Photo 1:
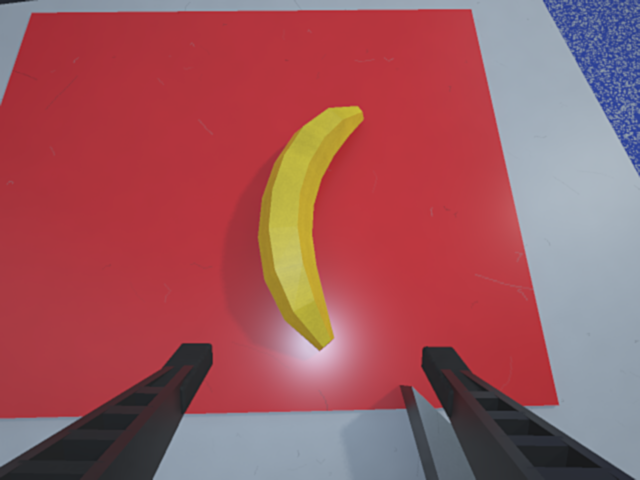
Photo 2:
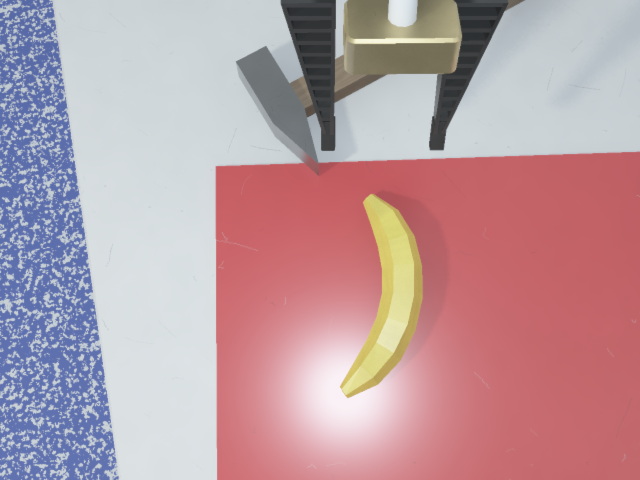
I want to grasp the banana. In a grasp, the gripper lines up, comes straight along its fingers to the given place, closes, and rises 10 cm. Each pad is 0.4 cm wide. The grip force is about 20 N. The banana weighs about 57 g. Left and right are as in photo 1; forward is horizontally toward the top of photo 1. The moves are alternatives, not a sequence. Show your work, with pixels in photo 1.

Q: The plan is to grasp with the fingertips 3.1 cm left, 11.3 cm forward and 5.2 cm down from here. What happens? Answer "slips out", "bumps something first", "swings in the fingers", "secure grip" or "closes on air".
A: Open fingertips: (201, 133) and (316, 135)
Their height above the table: 3.1 cm
Way in: clear.
Between the pads: nothing. They close 0.7 cm short of it.
Answer: closes on air

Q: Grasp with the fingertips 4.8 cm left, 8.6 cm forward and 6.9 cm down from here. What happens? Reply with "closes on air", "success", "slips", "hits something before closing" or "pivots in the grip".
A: Open fingertips: (173, 195) and (284, 196)
Their height above the table: 1.3 cm
Way in: a finger hits the banana at (290, 204).
Answer: hits something before closing

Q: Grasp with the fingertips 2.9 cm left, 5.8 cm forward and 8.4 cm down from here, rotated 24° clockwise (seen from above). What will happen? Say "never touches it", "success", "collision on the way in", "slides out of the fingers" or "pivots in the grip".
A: Open fingertips: (218, 232) and (314, 275)
Their height above the table: -0.2 cm
Way in: a finger hits the banana at (301, 294).
Answer: collision on the way in

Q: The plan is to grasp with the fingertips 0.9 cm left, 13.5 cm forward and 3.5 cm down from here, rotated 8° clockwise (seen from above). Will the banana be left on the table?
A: Open fingertips: (241, 70) and (359, 85)
Their height above the table: 4.8 cm
Way in: clear.
Between the pads: nothing. They close 4.4 cm to the side of it.
Answer: Yes.

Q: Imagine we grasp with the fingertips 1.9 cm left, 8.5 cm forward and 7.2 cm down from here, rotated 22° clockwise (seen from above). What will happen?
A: Open fingertips: (234, 181) and (334, 220)
Their height above the table: 1.1 cm
Way in: clear.
The fingers overlap it by 1.7 cm from their tips.
Width at the pads: 3.0 cm
Once gripped, the pads press on it about 15° from head-on.
Weight: about 57 g
Center of mass: (301, 204)
The pads can hold that.
Answer: It's held firmly, and lifts cleanly.
